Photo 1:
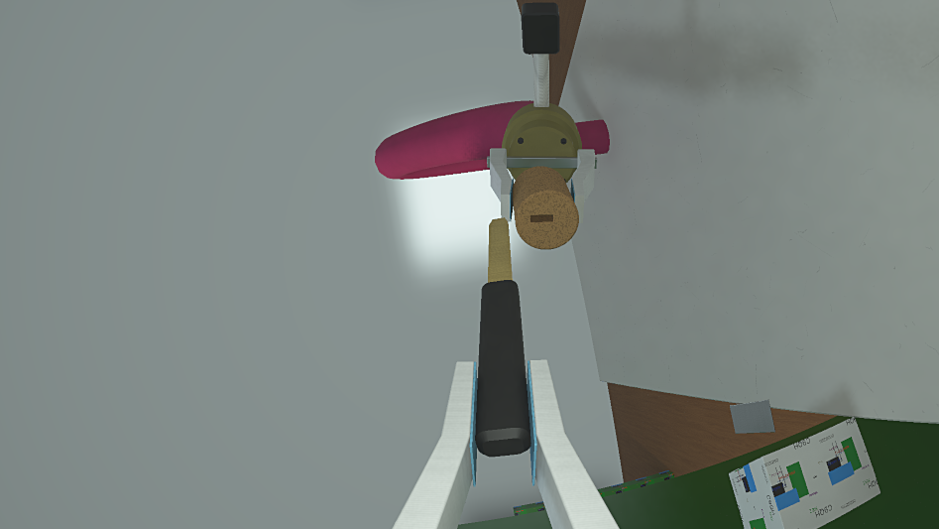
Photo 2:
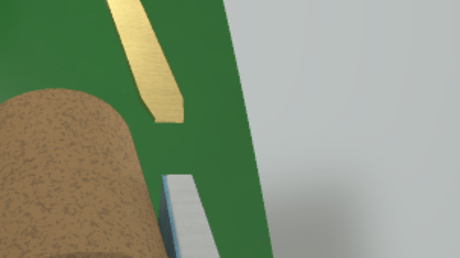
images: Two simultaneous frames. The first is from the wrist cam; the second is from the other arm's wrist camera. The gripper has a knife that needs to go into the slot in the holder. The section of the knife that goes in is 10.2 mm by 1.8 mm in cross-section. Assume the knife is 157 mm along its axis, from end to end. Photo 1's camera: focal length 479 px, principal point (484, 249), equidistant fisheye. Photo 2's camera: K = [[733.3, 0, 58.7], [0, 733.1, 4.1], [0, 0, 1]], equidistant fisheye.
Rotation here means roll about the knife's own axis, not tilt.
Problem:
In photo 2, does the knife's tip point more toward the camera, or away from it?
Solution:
Toward
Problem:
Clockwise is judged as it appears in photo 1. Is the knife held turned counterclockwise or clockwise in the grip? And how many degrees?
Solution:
Counterclockwise, 8°
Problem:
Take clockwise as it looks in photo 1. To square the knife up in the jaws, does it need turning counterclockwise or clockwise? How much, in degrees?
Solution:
Clockwise, 8°
